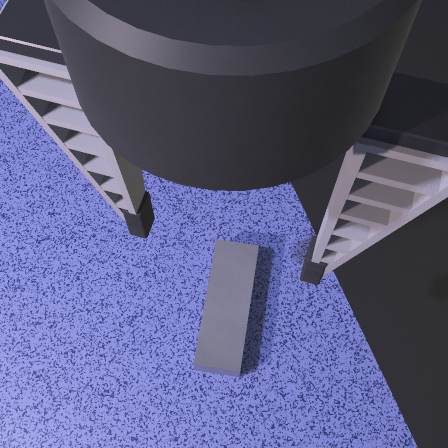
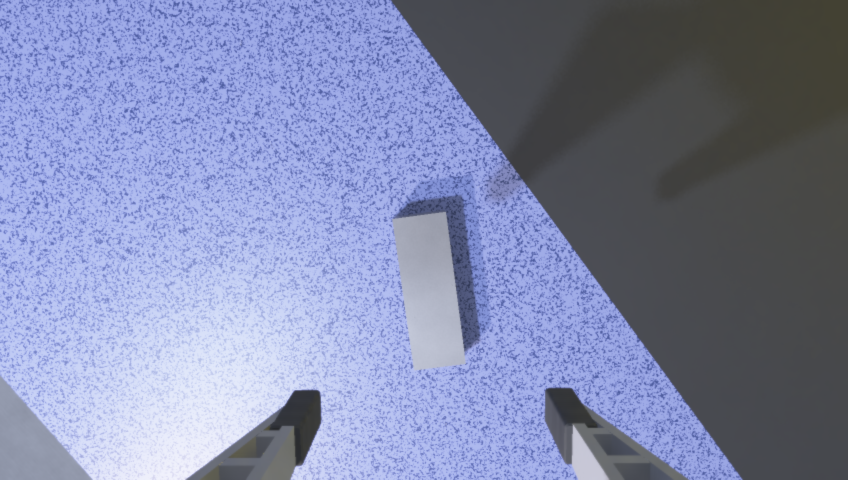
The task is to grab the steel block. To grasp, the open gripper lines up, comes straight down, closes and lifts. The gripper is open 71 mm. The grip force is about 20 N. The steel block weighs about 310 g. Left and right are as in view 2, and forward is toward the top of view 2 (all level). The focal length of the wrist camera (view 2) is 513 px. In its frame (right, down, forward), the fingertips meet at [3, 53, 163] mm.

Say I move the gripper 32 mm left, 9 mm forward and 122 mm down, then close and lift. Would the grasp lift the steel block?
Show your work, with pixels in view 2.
Open fingertips: [309, 293] and [437, 291]
Their height above the table: 7 mm
Way in: a finger hits the steel block at [438, 304].
Answer: No

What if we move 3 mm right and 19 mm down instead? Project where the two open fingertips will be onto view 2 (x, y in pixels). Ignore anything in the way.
[342, 382] and [542, 380]

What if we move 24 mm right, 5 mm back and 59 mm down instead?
[404, 358] and [568, 356]
